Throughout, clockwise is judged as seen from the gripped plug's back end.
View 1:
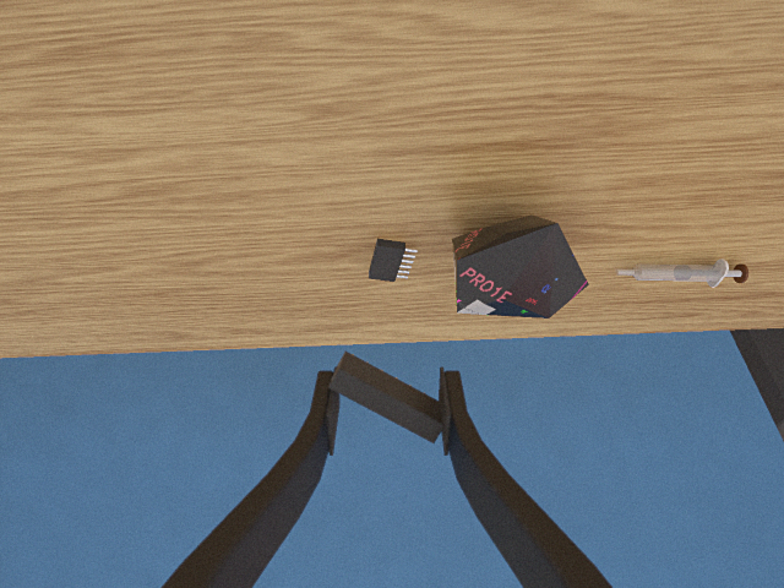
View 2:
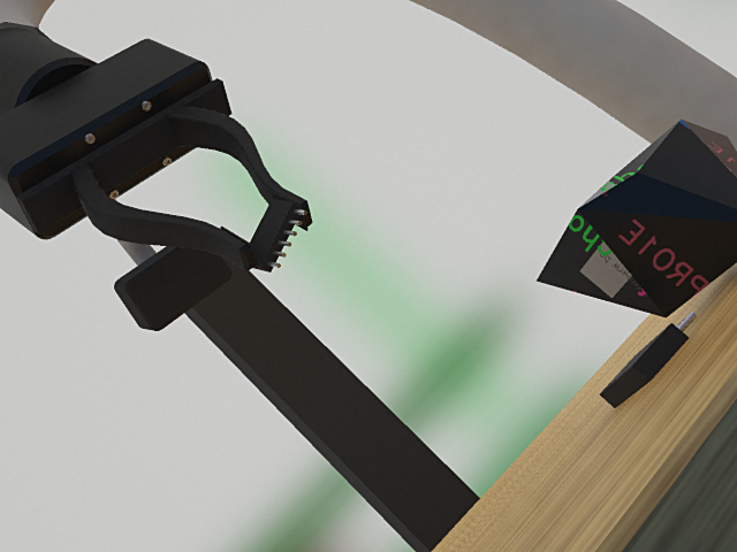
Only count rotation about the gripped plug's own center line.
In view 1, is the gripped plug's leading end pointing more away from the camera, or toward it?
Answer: away
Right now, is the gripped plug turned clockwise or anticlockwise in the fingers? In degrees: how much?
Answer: 29° clockwise
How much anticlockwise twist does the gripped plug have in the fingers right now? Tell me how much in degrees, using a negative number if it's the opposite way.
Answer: -29
